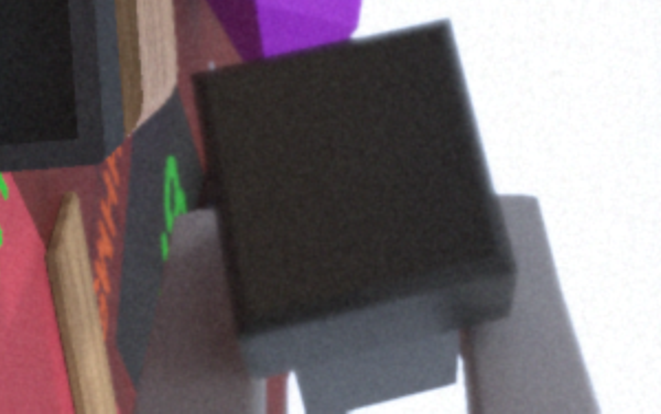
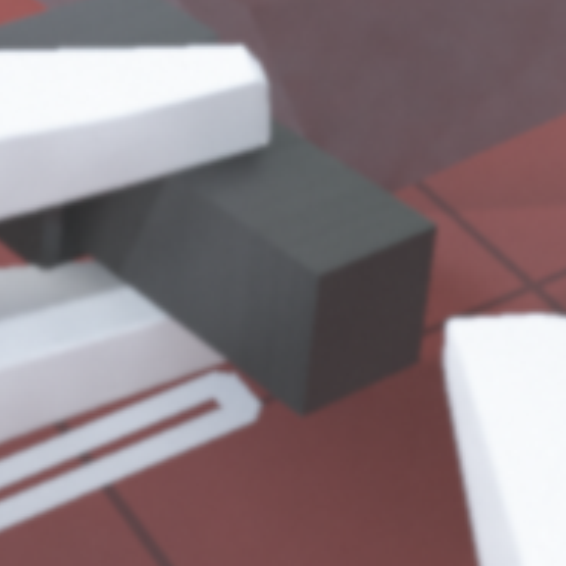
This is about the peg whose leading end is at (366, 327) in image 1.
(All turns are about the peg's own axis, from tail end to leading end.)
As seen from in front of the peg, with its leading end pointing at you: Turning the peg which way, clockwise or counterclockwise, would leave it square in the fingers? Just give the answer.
counterclockwise

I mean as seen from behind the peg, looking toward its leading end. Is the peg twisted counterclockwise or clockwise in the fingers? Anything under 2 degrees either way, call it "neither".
counterclockwise

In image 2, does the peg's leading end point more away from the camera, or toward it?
toward

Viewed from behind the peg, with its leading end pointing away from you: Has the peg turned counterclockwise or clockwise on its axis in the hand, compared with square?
counterclockwise
